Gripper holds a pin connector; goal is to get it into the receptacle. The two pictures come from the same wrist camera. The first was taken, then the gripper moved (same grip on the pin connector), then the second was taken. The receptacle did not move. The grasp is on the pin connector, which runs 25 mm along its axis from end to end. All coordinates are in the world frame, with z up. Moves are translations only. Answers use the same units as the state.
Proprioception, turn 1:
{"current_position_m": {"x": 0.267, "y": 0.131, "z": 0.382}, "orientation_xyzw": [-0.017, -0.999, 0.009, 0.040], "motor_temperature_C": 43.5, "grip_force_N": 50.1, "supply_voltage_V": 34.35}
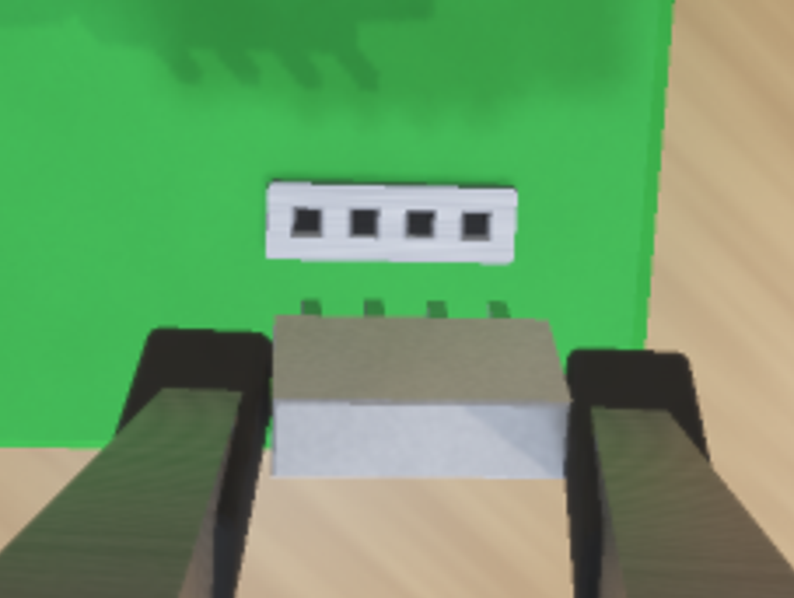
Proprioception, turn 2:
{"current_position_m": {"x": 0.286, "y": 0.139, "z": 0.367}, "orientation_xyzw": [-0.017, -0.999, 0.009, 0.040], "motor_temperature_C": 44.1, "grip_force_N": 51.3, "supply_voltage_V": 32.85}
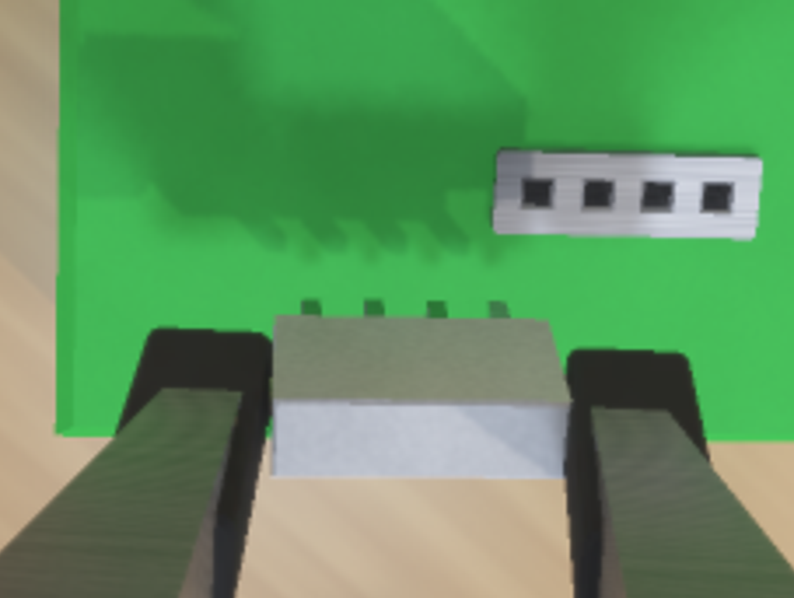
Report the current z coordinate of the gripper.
0.367
